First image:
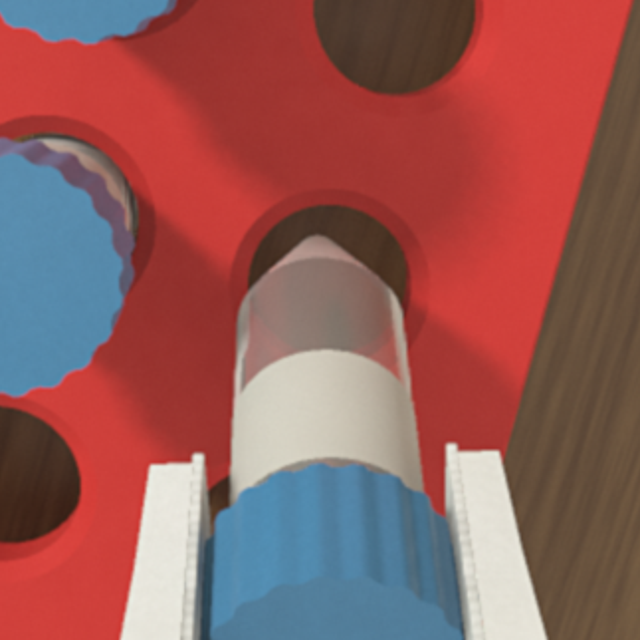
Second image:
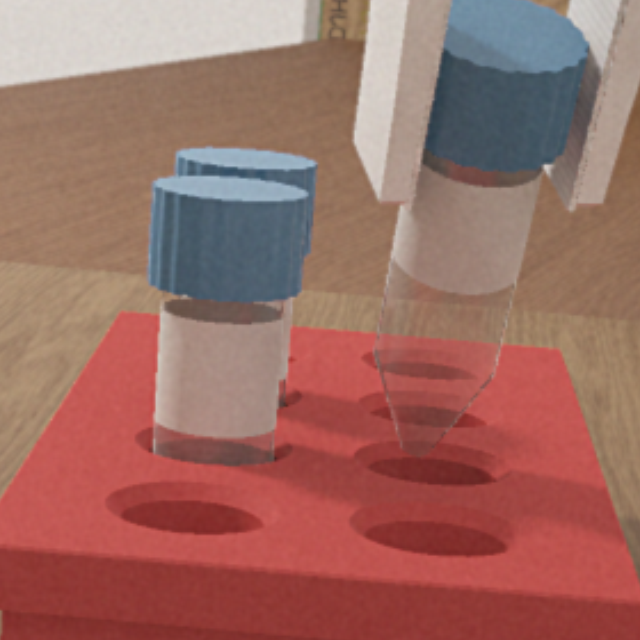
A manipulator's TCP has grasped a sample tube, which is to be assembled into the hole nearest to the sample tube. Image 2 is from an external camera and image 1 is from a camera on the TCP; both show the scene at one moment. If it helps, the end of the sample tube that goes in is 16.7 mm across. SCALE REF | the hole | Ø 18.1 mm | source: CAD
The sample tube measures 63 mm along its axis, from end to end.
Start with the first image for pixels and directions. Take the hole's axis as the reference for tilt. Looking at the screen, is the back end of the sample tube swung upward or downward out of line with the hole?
downward
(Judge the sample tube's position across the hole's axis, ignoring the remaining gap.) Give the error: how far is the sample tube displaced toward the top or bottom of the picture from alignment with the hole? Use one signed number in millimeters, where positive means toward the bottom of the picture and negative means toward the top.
-4.2 mm
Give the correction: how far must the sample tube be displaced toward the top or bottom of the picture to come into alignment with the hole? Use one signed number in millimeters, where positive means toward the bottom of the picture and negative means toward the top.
+4.2 mm
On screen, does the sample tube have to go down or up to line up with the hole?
Down
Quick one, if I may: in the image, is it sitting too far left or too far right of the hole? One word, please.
left
